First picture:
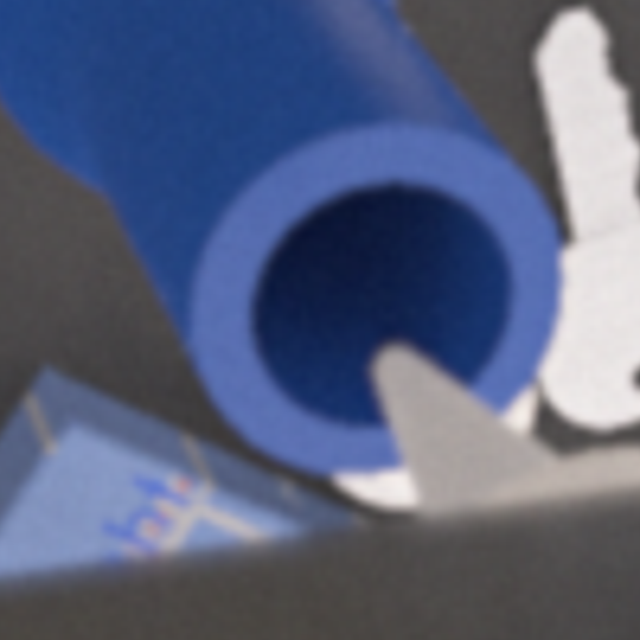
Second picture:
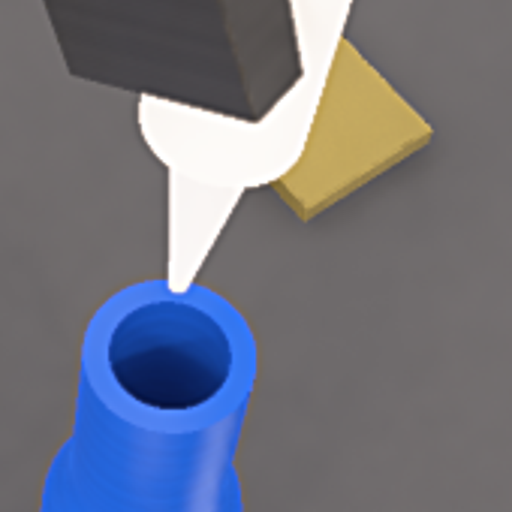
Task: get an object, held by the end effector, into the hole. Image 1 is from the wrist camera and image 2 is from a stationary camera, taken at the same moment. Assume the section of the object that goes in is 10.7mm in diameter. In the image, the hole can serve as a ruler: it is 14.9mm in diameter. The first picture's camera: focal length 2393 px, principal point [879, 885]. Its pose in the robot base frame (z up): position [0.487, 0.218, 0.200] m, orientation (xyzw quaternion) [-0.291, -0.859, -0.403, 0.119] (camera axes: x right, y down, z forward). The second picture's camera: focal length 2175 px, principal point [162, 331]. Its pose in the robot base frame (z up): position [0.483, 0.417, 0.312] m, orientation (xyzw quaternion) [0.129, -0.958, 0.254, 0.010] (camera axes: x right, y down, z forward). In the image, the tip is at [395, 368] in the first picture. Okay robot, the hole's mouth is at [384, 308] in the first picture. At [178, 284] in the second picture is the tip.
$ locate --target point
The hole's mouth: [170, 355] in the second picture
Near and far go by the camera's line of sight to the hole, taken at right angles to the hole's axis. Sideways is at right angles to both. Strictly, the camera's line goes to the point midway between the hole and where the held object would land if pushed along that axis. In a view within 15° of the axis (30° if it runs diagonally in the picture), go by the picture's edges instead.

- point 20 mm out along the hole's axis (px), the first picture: [509, 499]
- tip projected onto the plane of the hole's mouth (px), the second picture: [170, 328]
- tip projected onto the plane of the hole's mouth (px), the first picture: [335, 273]
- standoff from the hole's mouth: 10.5 mm

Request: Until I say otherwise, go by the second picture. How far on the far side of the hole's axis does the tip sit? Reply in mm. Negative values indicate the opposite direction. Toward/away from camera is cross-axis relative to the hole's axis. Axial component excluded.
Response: +3.6
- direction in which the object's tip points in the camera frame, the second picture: [-0.15, 0.56, 0.82]
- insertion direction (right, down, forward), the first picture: [-0.44, -0.62, 0.65]

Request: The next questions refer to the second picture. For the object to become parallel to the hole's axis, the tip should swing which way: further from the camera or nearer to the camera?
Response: further

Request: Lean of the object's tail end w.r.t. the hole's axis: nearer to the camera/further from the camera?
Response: further
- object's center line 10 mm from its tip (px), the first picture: [455, 449]
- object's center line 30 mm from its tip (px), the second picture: [222, 121]
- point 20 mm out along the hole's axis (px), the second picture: [185, 270]

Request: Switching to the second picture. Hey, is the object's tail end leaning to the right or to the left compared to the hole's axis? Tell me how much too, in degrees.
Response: right, 3 degrees

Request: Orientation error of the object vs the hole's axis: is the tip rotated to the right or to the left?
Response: left
